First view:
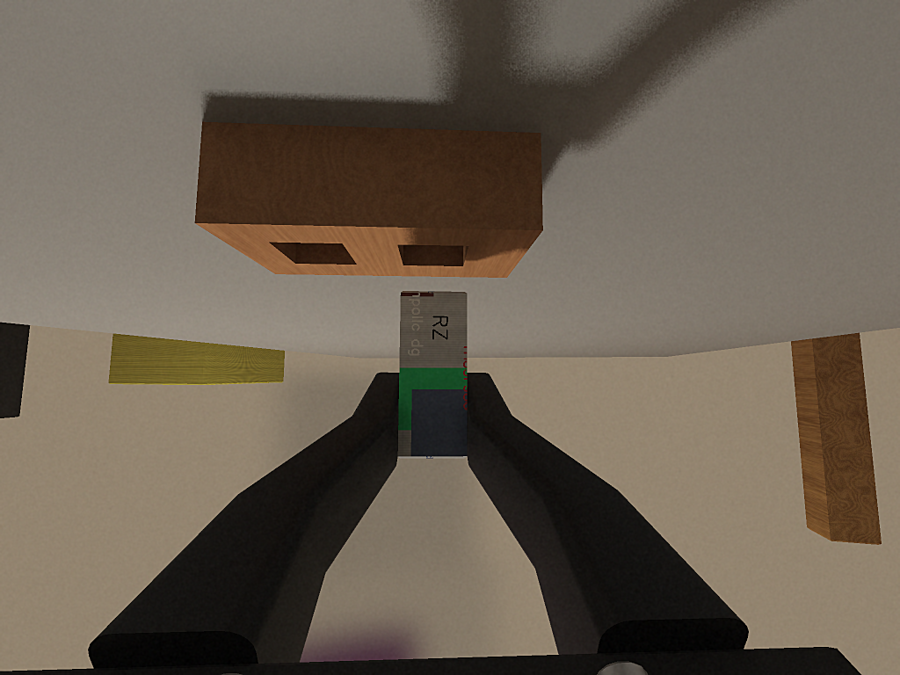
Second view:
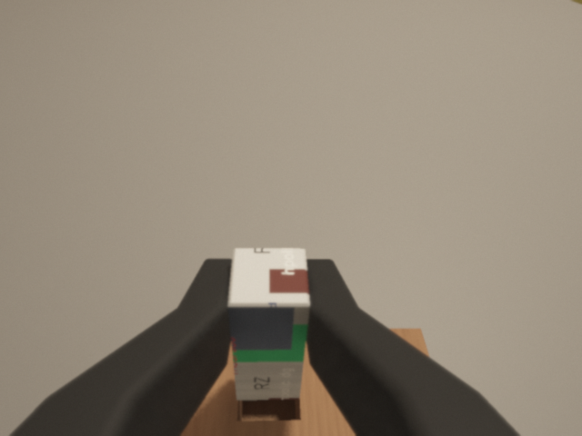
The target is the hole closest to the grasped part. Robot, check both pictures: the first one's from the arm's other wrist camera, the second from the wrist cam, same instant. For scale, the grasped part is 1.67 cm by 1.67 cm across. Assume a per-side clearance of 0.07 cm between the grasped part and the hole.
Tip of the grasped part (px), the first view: [433, 297]
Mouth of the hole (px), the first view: [433, 256]
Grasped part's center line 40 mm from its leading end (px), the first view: [432, 446]
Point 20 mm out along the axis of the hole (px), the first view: [432, 327]
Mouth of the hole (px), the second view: [269, 389]
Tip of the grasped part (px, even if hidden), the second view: [268, 371]
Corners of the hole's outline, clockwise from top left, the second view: [240, 362], [298, 362], [300, 420], [236, 421]
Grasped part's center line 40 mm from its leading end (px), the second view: [269, 277]
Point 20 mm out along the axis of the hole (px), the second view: [269, 353]
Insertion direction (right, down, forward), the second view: [-0.03, 0.75, 0.65]
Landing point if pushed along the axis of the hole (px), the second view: [268, 392]
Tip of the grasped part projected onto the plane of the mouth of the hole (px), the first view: [434, 255]
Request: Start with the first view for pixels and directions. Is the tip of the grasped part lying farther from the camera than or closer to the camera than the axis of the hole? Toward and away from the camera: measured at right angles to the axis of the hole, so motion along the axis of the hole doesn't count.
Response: Closer
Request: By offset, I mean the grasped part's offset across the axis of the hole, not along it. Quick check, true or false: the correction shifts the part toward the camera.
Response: False
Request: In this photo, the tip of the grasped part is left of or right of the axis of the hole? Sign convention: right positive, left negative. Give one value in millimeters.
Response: 0
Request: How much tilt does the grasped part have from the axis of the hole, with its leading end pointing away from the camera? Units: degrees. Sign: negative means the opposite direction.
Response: 0
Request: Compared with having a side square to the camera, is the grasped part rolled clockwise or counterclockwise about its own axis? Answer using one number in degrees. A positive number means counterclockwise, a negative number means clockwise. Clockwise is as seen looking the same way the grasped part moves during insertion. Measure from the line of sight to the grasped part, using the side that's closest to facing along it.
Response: 0
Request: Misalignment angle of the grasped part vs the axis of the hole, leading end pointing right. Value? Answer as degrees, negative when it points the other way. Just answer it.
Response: 0
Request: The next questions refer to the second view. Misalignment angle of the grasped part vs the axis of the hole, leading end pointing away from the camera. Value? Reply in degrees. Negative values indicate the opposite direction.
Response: 0
